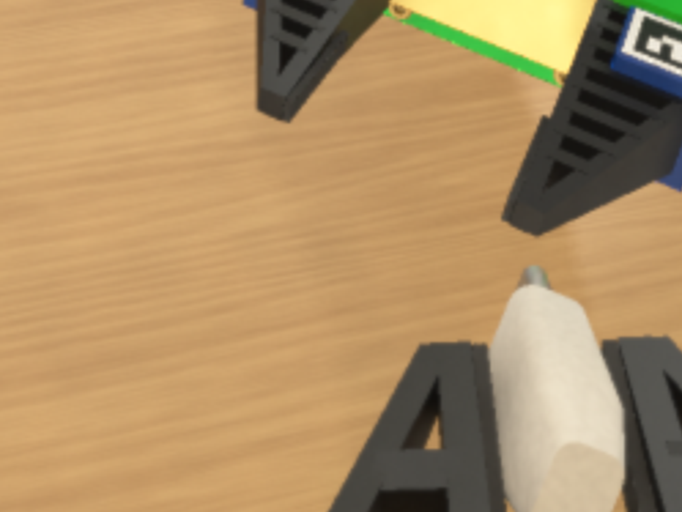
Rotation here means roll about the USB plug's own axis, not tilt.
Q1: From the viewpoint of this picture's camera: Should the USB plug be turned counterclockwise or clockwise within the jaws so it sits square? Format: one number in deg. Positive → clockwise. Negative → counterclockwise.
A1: -23.7
